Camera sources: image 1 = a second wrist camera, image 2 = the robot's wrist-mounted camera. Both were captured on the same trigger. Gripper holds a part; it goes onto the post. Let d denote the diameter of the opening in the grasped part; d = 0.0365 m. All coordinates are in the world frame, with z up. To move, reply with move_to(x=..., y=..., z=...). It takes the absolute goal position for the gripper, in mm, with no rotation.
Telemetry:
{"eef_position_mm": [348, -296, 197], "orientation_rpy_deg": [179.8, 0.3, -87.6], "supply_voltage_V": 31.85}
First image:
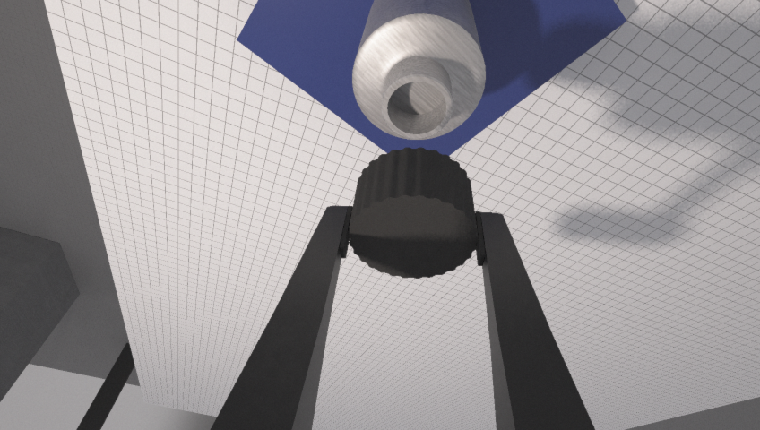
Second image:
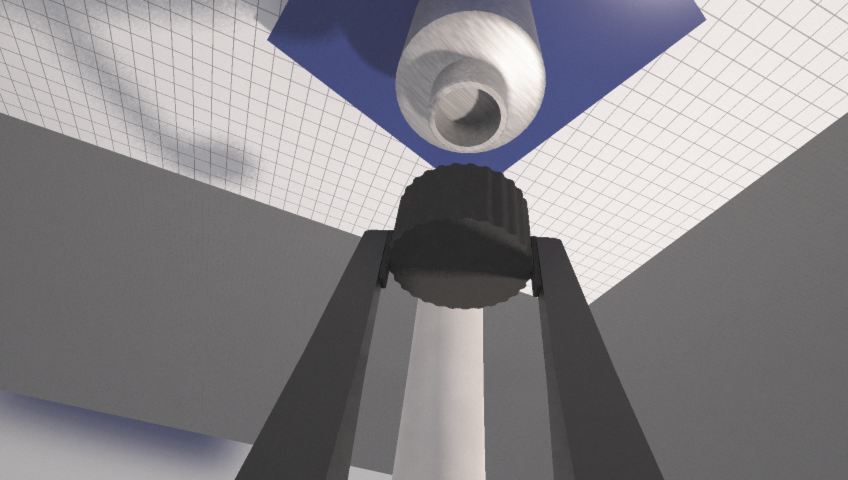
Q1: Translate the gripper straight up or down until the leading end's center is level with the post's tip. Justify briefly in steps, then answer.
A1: Now at [348, -296, 197]
Move by [0, 0, -60]
x: 348 + 0 = 348
y: -296 + 0 = -296
z: 197 - 60 = 137
So: move_to(x=348, y=-296, z=137)

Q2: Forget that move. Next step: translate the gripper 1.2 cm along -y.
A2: move_to(x=348, y=-308, z=197)
